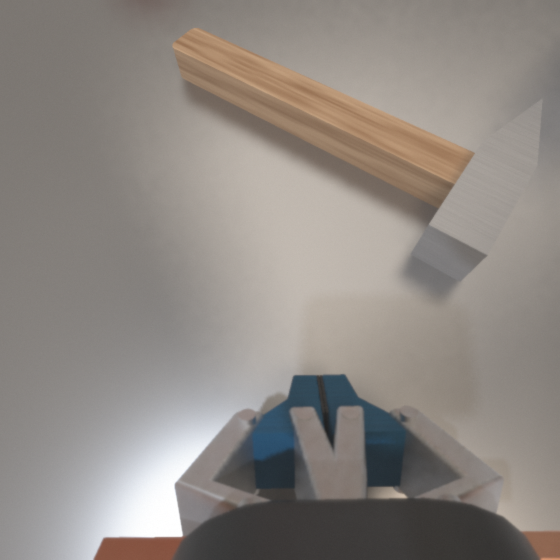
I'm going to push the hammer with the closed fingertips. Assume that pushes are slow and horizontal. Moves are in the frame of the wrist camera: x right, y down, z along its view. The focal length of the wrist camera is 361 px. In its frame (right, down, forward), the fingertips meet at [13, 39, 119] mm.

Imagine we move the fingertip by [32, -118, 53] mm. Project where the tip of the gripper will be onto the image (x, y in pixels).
[373, 114]

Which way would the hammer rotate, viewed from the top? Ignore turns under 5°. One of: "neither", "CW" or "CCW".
CW
